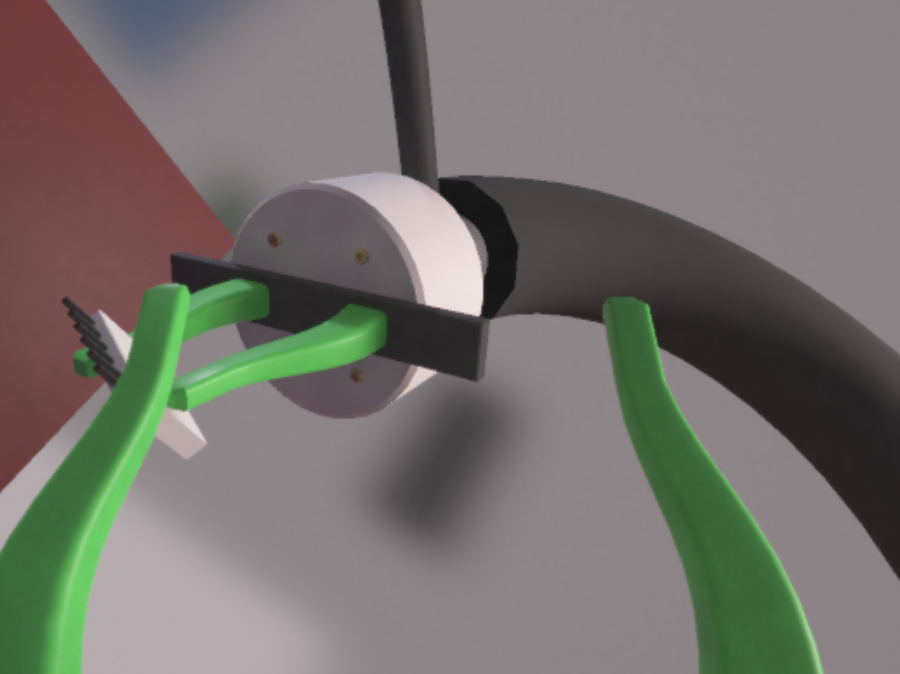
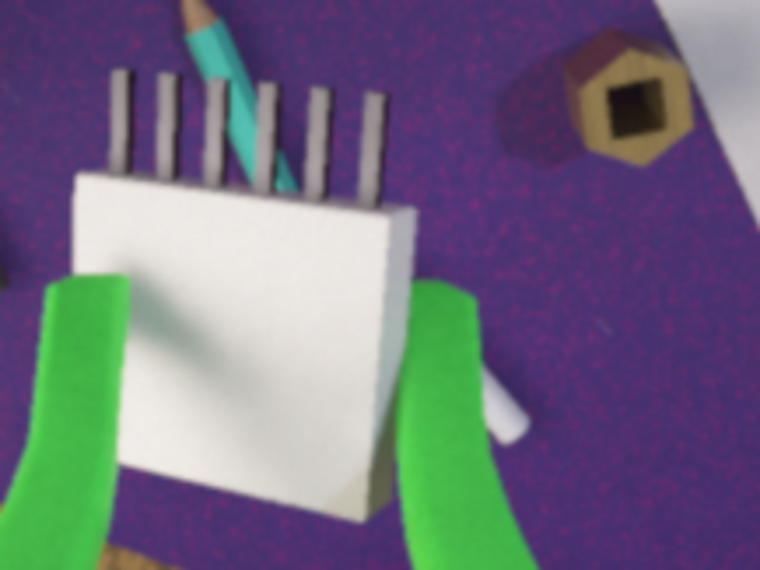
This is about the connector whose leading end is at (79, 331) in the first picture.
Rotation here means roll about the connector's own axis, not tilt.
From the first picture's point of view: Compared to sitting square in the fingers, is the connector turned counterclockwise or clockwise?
clockwise
